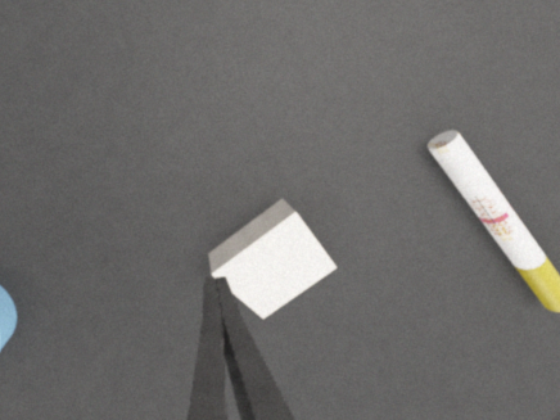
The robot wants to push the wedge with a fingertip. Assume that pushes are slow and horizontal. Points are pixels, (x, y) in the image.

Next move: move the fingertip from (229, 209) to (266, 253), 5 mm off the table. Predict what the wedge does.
It slides along with almost no turn.
